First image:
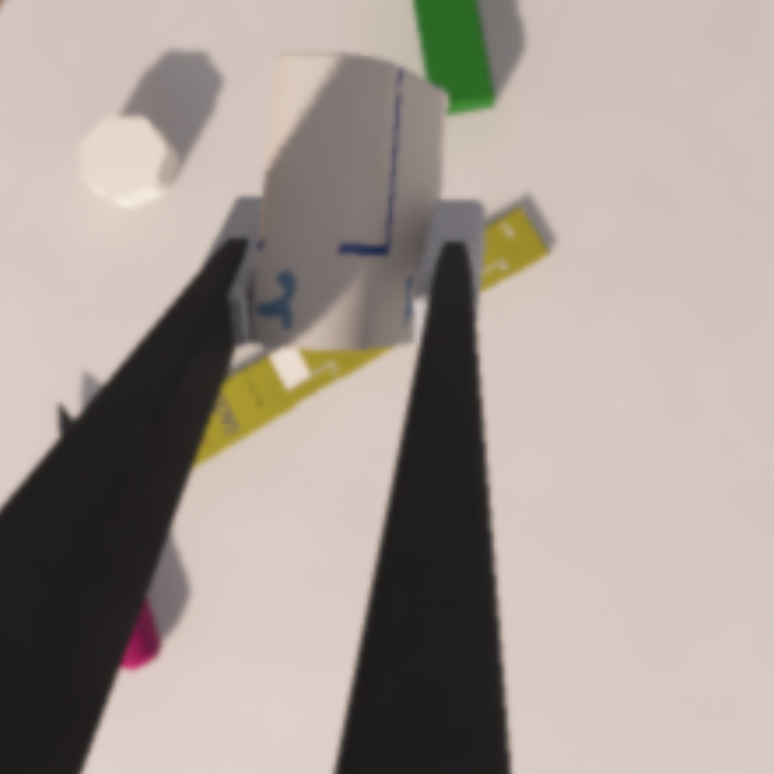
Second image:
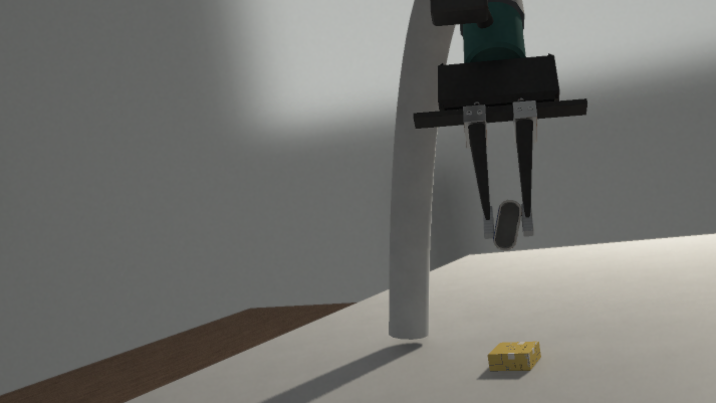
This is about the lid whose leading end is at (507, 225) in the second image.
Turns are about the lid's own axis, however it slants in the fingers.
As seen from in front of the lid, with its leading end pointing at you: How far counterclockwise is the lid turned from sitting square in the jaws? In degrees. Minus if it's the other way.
-14
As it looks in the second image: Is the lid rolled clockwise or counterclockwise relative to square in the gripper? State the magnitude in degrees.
clockwise, 14 deg
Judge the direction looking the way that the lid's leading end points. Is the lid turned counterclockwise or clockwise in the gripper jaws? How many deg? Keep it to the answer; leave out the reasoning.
counterclockwise, 14 deg
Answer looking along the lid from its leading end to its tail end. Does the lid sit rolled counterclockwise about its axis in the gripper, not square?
no
